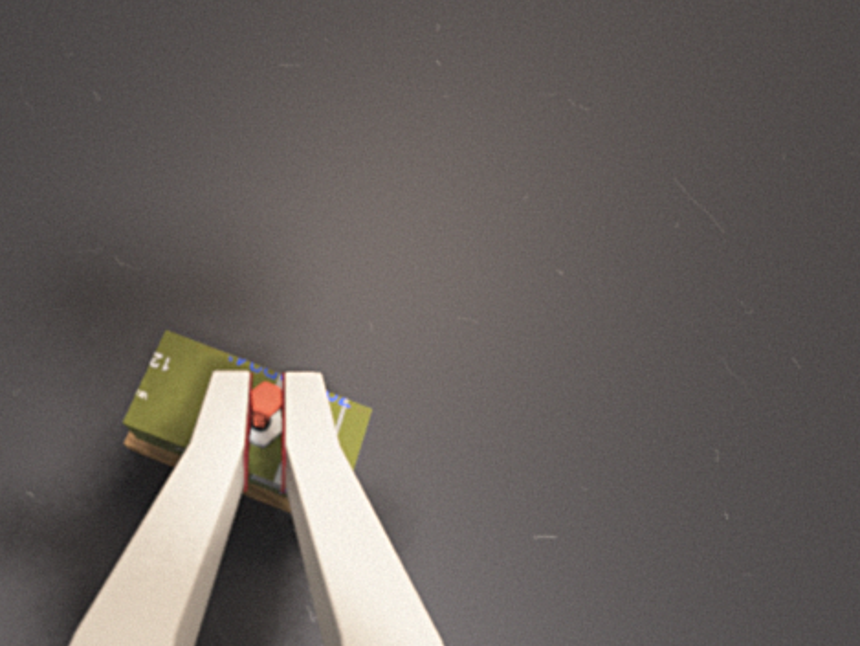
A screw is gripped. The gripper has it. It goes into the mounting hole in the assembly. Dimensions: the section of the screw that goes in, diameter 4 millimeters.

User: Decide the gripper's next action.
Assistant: It's lined up and straight, so guide it straight in.
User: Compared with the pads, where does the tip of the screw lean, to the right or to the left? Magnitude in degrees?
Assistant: 4° left
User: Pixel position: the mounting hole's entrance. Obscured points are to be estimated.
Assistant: (260, 420)
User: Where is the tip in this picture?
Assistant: (260, 418)
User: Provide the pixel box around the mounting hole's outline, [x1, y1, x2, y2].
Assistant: [249, 410, 270, 430]
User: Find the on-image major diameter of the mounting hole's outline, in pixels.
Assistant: 21
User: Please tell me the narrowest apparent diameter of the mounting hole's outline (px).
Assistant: 20
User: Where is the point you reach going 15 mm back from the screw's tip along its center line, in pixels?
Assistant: (264, 406)
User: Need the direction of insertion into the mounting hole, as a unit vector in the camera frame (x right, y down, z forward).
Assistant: [-0.09, 0.35, 0.93]
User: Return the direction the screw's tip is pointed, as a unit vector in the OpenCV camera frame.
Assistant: [-0.09, 0.35, 0.93]
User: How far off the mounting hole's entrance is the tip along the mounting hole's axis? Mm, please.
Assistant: Unclear when looking along the axis: probably 0 to 6 mm. A look from the side would settle it.
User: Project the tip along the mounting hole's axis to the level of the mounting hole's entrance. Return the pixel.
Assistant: (260, 419)
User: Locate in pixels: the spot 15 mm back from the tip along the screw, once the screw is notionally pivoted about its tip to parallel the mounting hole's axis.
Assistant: (264, 406)
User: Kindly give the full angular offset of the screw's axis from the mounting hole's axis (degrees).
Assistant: 0
